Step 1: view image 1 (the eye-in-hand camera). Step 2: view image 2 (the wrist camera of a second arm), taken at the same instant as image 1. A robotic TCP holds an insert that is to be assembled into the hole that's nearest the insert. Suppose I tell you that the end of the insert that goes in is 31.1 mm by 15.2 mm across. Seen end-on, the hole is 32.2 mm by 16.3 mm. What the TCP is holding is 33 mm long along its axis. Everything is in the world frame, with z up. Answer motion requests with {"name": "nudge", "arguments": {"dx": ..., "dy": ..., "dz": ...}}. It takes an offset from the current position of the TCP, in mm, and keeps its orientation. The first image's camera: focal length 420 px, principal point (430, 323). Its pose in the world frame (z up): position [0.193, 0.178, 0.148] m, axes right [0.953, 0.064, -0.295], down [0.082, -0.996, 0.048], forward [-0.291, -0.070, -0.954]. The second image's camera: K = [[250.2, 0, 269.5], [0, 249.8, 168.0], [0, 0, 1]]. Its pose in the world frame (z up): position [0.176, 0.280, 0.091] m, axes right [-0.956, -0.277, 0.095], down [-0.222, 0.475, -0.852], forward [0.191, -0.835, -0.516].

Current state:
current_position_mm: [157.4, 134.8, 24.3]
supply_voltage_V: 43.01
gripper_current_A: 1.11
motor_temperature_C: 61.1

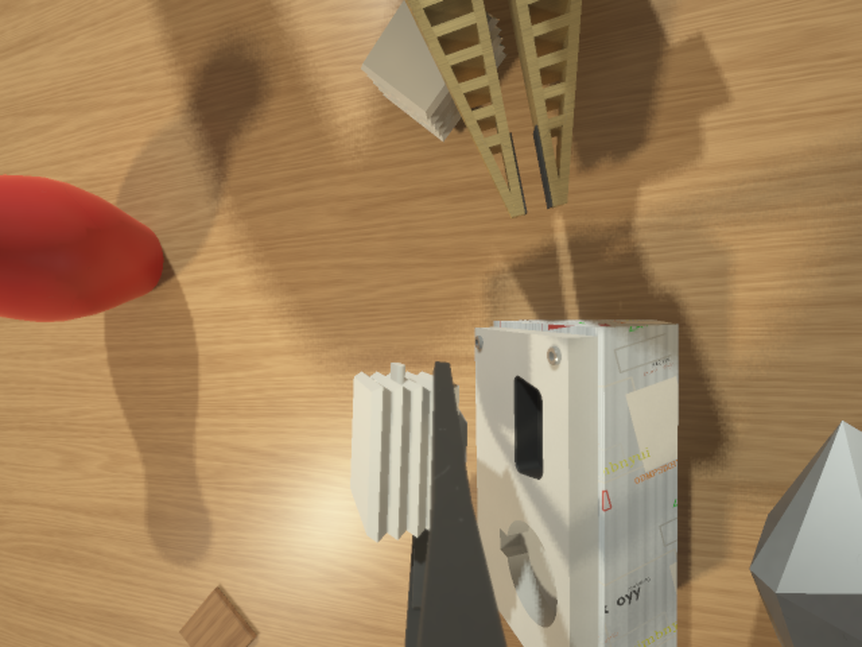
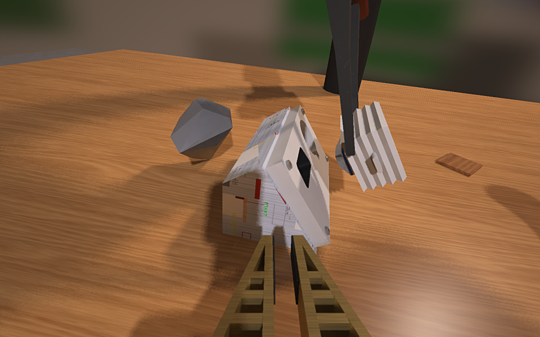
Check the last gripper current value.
1.11 A
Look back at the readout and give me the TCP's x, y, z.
[157.4, 134.8, 24.3]
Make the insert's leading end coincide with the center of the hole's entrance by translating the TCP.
{"name": "nudge", "arguments": {"dx": 19.3, "dy": 3.8, "dz": -9.8}}
